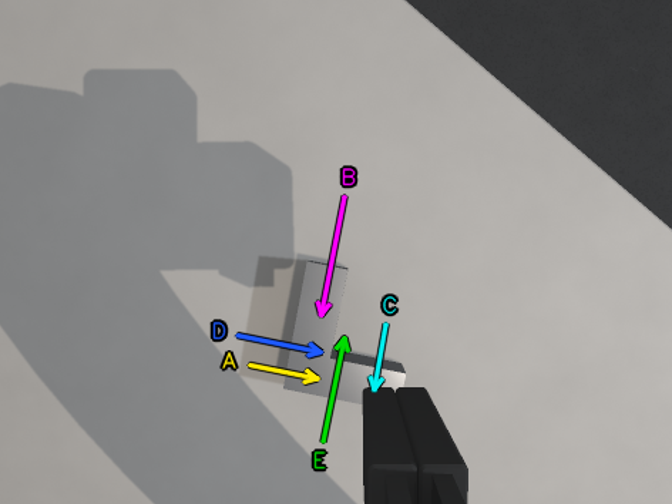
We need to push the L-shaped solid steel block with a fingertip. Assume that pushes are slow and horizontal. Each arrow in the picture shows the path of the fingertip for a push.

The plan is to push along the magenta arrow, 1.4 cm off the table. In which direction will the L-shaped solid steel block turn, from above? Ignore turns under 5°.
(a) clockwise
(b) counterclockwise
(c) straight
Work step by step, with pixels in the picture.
The push goes from [344, 196] to [321, 314].
In the picture, it goes mostly down.
The center of mass is at [334, 346].
The push's line passes left of the center of mass.
Pushing down, left of the center of mass, turns it counterclockwise.
Answer: b
